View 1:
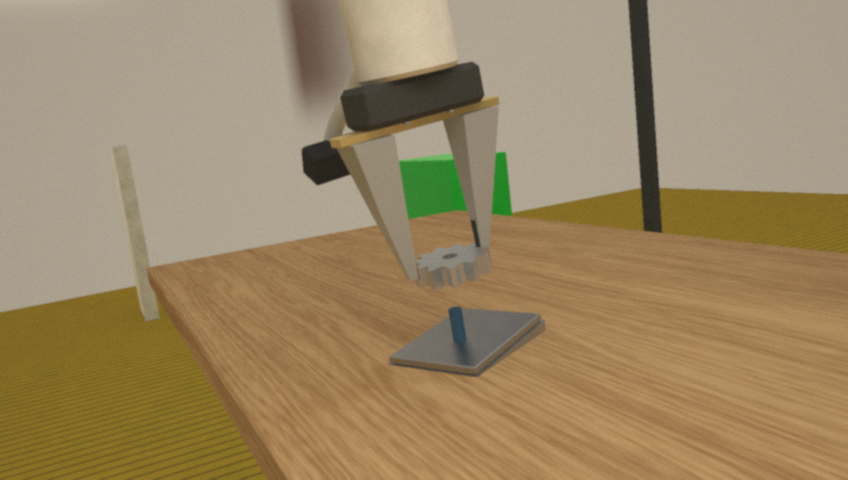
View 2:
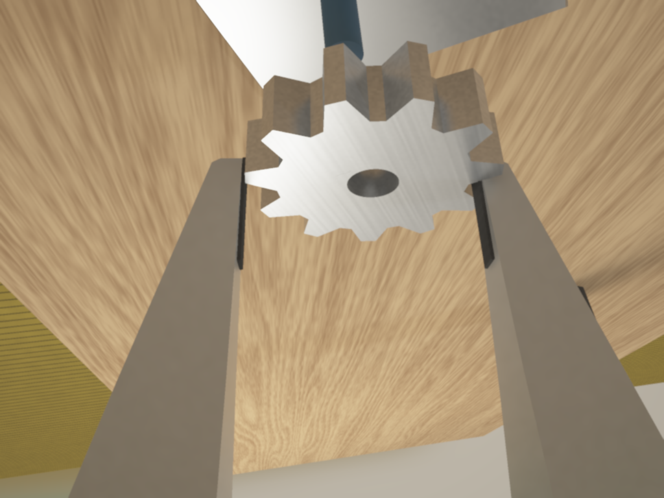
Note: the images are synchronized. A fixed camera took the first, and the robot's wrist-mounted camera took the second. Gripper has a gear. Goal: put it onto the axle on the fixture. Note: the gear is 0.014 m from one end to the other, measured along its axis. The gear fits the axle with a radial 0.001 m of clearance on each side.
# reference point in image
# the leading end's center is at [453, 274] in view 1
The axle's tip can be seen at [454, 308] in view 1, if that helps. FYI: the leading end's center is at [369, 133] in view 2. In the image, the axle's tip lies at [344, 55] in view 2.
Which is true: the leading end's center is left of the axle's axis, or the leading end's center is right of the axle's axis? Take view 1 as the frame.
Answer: Right
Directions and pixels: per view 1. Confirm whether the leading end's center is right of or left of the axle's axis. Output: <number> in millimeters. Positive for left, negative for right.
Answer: -3.3
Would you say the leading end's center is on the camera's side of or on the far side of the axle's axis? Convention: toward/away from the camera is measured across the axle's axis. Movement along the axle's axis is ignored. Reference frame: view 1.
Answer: Far side
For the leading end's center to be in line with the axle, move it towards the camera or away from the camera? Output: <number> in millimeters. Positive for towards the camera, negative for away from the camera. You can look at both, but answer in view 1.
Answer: +1.9
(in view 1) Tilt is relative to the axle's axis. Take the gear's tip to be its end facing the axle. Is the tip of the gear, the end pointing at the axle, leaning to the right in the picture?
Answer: Yes
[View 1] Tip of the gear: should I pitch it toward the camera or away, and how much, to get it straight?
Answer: Toward, 2°
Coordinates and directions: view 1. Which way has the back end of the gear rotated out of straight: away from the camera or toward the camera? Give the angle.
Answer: Toward the camera, 2°
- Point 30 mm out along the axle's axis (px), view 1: [448, 269]
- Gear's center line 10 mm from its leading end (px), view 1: [450, 261]
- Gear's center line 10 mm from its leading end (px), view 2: [372, 168]
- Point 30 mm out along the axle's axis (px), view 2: [355, 151]
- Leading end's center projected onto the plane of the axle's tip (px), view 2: [359, 55]
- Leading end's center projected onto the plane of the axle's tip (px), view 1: [459, 307]
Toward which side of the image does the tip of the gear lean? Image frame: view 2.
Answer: Right
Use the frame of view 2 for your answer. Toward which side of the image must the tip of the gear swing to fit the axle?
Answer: Left
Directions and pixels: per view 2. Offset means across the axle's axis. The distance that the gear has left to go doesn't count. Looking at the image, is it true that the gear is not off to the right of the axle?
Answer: No
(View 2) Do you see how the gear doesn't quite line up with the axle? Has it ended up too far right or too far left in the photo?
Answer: It's ended up too far right.
